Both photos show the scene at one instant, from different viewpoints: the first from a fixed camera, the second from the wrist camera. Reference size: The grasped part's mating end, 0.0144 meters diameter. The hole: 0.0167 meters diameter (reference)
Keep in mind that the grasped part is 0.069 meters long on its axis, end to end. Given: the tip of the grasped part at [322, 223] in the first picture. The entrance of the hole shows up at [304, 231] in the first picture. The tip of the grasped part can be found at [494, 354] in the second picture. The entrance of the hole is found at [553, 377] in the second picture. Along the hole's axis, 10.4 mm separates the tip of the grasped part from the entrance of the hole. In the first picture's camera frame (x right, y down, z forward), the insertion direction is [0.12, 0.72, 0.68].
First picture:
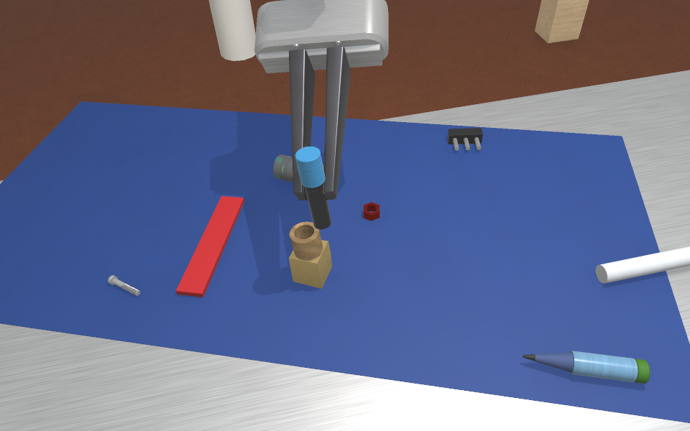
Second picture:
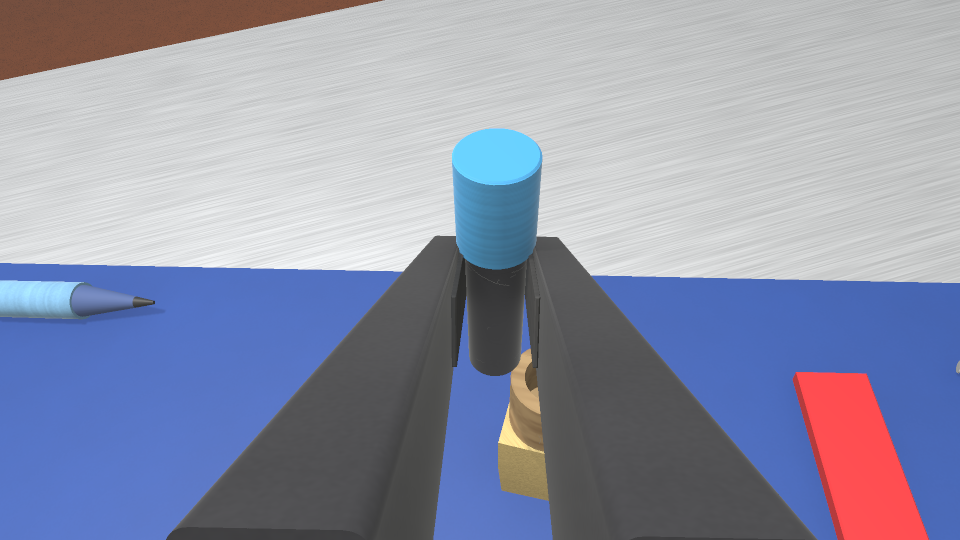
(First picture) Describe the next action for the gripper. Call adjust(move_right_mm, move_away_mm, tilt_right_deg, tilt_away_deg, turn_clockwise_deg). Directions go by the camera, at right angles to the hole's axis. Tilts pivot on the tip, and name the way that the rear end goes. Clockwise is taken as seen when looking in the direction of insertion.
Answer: adjust(-16.0, 5.7, 0, 0, 0)
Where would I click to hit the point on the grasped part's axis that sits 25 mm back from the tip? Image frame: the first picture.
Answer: [317, 199]
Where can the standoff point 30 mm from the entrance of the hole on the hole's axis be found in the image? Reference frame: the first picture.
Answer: [297, 205]
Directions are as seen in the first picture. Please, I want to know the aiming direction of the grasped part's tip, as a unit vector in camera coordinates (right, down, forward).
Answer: [0.12, 0.72, 0.68]
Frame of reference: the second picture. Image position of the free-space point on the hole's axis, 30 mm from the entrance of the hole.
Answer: [562, 313]
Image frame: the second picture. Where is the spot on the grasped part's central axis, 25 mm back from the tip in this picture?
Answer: [495, 296]
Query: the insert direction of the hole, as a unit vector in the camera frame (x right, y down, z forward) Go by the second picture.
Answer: [0.01, 0.67, 0.74]
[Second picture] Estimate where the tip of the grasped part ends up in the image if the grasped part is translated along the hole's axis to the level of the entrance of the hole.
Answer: [494, 374]
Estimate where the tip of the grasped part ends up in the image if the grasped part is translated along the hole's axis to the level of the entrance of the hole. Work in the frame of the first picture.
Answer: [324, 232]
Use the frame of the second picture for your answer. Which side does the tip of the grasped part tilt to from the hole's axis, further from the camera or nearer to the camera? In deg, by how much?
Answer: 0°
